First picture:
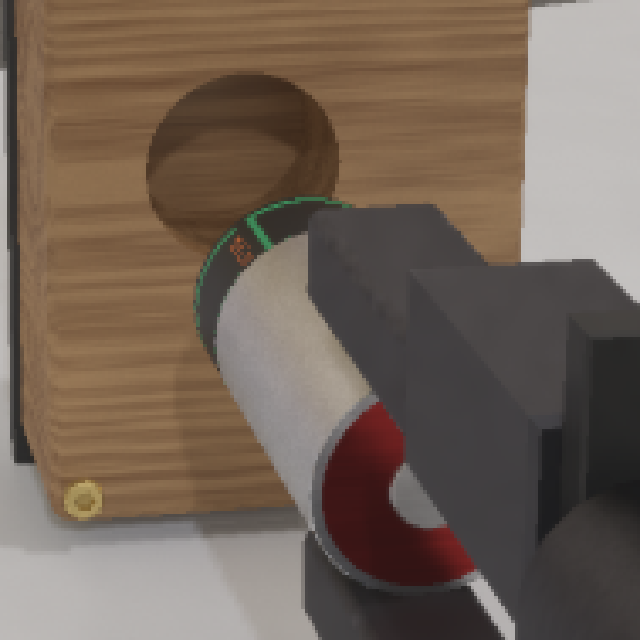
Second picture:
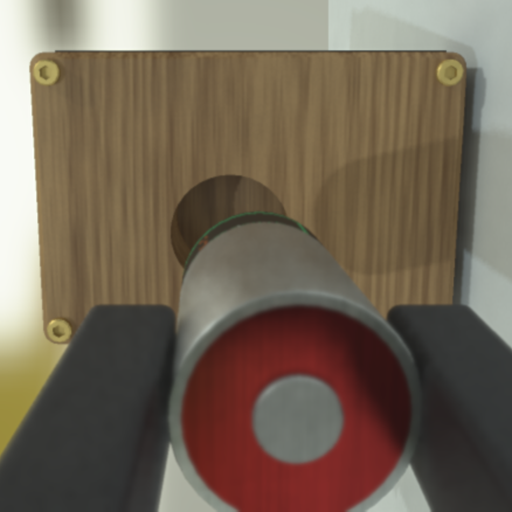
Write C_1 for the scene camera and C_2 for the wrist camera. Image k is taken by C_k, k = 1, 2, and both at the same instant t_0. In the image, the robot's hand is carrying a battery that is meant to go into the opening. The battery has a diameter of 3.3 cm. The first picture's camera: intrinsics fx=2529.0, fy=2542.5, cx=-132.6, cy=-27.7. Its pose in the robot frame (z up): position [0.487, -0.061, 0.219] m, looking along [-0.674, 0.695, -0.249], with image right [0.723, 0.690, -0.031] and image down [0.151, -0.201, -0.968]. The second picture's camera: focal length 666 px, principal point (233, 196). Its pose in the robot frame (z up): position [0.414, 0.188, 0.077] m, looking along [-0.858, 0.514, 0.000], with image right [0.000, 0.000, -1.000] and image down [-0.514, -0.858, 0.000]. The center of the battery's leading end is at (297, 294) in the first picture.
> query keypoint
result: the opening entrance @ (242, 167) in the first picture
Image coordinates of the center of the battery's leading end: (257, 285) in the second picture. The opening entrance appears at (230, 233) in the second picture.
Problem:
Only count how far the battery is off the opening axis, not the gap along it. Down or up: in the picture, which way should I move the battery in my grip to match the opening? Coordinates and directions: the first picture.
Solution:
up
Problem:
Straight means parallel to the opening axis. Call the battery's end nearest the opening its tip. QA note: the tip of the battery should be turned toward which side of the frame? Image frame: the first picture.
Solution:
Right
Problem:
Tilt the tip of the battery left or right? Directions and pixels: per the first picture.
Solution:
Right
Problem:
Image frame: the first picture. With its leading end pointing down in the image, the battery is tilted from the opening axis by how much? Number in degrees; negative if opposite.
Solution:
-3
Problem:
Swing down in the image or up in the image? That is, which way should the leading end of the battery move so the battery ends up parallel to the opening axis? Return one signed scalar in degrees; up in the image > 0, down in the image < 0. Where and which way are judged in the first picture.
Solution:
-3
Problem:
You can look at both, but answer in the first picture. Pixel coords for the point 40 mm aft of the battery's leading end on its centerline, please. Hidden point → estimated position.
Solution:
(380, 412)
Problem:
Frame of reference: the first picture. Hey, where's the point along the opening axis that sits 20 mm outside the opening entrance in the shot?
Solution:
(271, 207)
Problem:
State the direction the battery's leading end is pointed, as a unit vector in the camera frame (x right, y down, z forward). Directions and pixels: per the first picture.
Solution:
[-0.13, -0.29, 0.95]
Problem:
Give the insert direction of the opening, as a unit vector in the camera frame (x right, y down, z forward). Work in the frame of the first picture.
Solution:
[-0.09, -0.25, 0.97]
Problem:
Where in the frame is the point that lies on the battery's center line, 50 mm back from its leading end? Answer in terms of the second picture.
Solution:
(286, 381)
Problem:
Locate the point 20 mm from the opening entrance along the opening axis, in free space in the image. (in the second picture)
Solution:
(229, 252)
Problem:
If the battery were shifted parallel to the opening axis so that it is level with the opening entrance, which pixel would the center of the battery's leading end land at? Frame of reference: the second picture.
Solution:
(252, 238)
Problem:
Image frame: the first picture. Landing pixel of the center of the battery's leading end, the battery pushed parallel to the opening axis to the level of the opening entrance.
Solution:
(234, 203)
